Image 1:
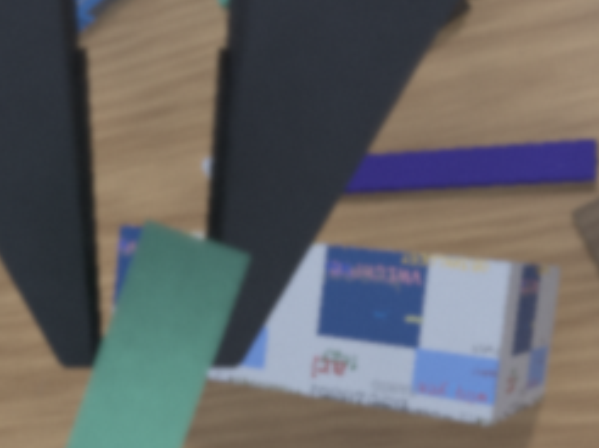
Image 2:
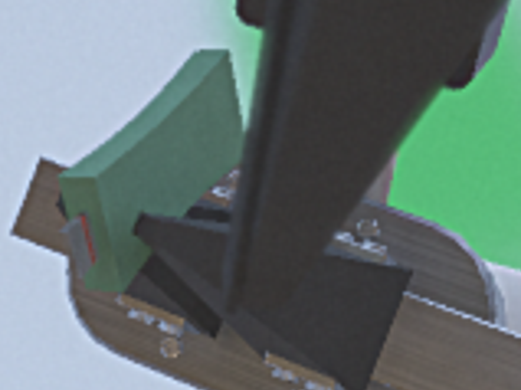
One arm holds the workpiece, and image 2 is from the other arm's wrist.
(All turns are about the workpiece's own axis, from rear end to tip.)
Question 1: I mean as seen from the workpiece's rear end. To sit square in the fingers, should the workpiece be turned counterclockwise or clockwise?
counterclockwise
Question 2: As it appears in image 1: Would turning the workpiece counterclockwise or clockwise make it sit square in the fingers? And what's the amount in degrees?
counterclockwise, 19°
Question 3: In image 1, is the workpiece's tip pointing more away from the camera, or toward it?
away
